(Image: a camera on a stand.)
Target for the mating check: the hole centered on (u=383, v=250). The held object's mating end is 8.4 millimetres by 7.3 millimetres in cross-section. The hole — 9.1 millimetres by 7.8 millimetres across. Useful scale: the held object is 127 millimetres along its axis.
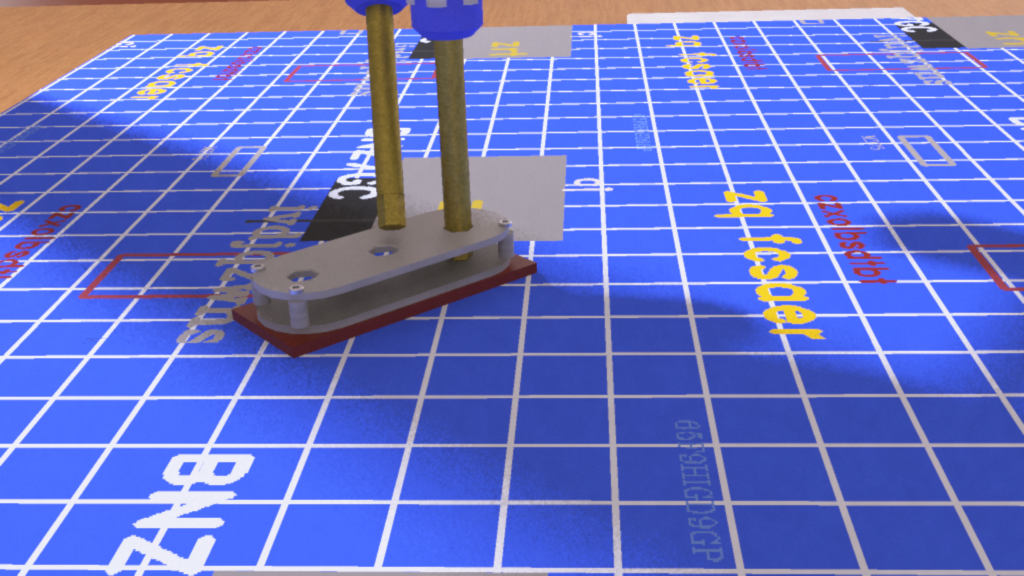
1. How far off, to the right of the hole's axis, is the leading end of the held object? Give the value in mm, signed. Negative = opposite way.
+3
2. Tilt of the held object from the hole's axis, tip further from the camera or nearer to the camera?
nearer
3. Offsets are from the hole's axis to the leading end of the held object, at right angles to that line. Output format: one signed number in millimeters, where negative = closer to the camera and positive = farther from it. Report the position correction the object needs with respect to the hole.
-10
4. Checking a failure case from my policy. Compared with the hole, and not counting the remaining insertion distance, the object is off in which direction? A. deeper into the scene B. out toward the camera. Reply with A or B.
A
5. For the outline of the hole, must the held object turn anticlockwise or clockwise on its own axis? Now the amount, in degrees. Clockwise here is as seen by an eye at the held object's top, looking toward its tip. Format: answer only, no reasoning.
0.0 deg
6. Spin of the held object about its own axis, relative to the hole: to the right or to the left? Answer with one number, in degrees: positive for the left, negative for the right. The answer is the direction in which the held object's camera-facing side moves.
0.0
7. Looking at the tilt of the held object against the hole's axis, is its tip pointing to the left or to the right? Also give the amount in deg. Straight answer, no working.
left, 1.0 deg
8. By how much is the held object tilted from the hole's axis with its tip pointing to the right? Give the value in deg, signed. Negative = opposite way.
-1.0
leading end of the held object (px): [392, 228]
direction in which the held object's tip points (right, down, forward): [0.07, 0.99, -0.13]
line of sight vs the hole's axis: 68.9 deg
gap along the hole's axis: 3 mm
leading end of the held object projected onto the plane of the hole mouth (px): [393, 237]
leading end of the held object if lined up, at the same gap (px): [383, 241]
